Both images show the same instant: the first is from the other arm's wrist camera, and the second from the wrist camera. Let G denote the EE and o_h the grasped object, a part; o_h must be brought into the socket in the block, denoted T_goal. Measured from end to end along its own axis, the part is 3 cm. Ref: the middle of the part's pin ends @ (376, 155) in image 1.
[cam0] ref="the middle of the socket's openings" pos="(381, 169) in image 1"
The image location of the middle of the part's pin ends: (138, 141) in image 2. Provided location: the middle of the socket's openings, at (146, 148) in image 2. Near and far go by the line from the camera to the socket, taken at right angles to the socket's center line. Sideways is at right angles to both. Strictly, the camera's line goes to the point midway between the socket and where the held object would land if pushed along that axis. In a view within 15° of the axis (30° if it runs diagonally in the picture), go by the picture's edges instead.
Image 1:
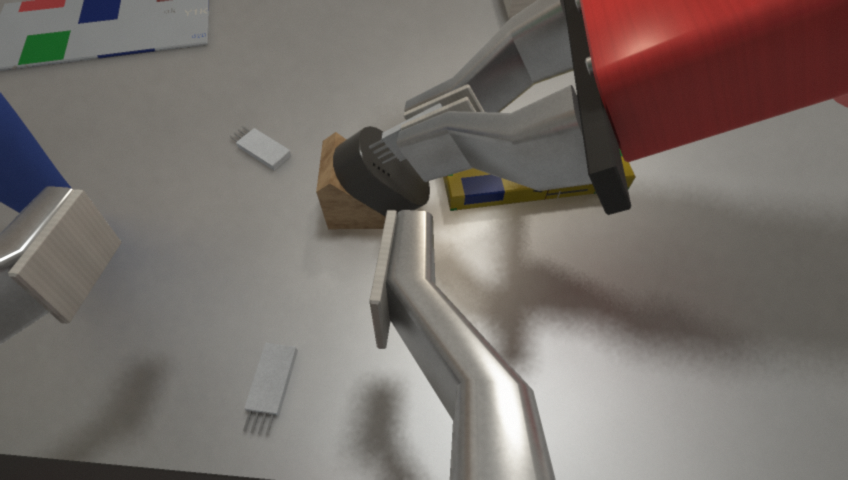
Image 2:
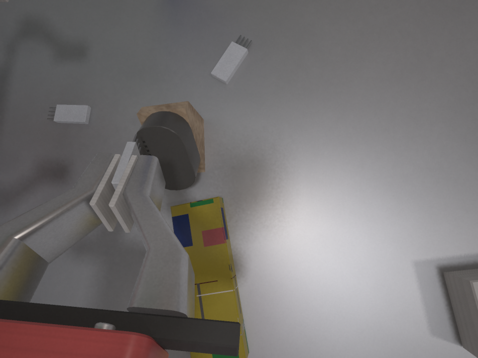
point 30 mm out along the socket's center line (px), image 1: (445, 132)
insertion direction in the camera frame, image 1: [-0.77, 0.34, 0.54]
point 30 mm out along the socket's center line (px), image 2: (122, 191)
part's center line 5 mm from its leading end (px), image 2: (135, 148)
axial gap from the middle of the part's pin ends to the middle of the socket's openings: 4.0 mm
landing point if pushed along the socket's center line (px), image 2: (141, 136)
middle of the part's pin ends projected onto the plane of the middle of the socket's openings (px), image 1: (368, 159)

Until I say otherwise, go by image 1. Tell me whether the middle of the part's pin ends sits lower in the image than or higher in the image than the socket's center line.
higher

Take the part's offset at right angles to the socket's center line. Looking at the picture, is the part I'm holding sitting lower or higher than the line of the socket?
higher

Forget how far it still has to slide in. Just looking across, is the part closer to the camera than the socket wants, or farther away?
closer

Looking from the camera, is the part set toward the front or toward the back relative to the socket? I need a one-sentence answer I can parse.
It is set toward the front.

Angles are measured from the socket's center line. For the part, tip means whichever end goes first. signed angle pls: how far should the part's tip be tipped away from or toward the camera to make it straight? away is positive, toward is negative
+8°

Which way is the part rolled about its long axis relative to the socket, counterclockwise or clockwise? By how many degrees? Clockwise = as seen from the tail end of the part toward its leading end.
clockwise, 11°

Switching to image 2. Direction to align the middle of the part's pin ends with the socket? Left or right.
right

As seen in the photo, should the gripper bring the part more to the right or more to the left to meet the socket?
It should bring it more to the right.
